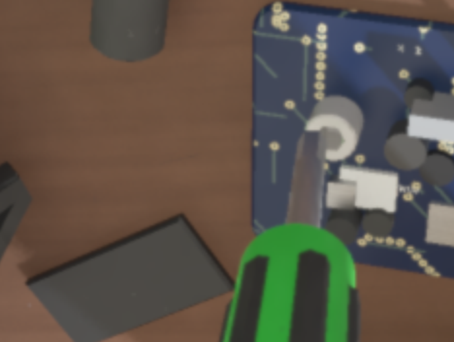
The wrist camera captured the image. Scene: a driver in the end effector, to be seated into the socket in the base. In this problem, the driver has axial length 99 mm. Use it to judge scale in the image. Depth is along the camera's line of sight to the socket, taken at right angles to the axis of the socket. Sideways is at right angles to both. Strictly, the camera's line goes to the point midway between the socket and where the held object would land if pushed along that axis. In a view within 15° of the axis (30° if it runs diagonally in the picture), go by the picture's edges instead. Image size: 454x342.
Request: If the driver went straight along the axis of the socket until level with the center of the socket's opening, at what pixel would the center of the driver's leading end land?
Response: x=320, y=122

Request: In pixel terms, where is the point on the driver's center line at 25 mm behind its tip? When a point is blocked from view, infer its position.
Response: x=303, y=217

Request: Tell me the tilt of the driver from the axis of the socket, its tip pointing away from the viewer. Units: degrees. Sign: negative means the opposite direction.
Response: 10

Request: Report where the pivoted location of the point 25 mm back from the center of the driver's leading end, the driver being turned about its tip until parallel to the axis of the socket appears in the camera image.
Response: x=274, y=232

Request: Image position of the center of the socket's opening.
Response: x=329, y=138

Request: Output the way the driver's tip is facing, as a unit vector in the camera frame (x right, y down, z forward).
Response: [0.00, -0.37, 0.93]

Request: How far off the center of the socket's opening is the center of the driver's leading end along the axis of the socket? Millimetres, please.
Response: 6 mm

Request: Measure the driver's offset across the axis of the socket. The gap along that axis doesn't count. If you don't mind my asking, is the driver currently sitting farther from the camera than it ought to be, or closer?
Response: closer

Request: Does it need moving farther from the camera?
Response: Yes.

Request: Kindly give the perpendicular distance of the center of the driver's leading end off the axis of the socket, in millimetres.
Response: 3 mm
